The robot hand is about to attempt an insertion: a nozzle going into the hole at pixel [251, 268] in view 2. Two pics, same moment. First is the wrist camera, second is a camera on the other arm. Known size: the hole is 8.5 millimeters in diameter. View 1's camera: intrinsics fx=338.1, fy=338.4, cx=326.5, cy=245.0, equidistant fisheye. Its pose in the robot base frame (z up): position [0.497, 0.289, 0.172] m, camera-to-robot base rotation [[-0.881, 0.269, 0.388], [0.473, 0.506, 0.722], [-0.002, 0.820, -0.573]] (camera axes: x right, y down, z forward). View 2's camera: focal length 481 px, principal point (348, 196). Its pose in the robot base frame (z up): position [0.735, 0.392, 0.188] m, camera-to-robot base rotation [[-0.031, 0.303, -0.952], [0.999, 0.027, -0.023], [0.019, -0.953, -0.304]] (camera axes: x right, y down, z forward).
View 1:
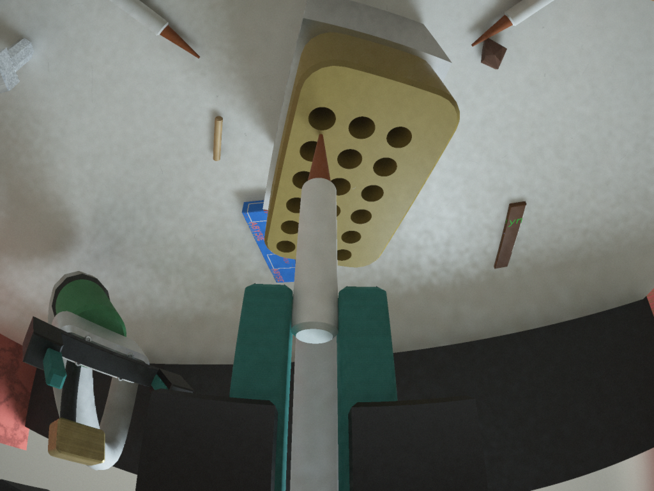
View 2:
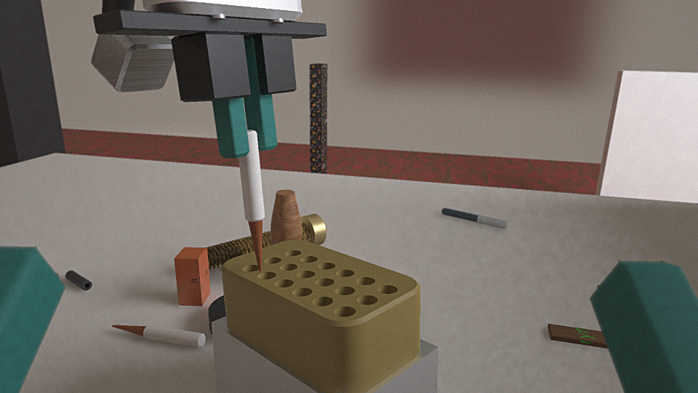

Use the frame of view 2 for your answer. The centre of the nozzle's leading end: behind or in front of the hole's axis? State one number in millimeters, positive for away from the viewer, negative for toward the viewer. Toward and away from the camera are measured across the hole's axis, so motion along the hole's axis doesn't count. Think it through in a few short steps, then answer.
View 2: leading end at (260, 270), hole at (251, 268)
View 1: leading end at (320, 135), hole at (322, 118)
Let g be the gap along the axis, d the offset away from view 2's camera, and s the offset to the right in view 2
s ≈ 4.2 mm
In view 2 it looks -1.5 mm out along the axis: 0.92 g + 0.38 d = -1.5
In view 1 it looks 5.4 mm out along the axis: 0.5 g - 0.59 d + 0.64 s = 5.4
Solving: g = 0.2 mm, d = -4.4 mm
Final answer: -4.4
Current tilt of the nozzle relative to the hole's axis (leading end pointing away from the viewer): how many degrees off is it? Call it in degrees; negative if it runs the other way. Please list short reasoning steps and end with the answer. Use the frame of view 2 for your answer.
If it were straight, the nozzle would be seen about 67° from end-on
It's seen about 66° from end-on
Its rear end leans 67 - 66 = 1° toward the viewer, so its leading end points away from the viewer
Final answer: 1
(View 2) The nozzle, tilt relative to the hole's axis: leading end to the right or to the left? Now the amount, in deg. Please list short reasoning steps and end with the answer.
Leading end at (260, 270)
50 mm back along its center line: (249, 167)
If it were straight, that would be at (251, 167)
The difference has a component of 1.8 px to the left
At about 2.27 px/mm, that's 1.8 / 2.27 = 0.8 mm
Its rear end leans asin(0.8 / 50) = 1° that way, so its leading end points to the right
Final answer: 1° right
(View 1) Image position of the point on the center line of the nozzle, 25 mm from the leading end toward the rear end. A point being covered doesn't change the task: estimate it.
(319, 187)
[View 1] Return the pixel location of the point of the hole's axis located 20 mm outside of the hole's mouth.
(322, 156)
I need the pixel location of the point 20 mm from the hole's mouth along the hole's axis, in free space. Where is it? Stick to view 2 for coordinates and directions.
(247, 228)
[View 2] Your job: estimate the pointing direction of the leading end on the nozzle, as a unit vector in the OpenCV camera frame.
[0.04, 0.96, 0.27]
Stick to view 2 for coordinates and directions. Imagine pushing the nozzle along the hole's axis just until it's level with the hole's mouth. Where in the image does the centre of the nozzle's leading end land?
(260, 270)
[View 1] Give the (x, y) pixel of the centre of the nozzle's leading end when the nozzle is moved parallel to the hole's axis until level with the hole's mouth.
(320, 135)
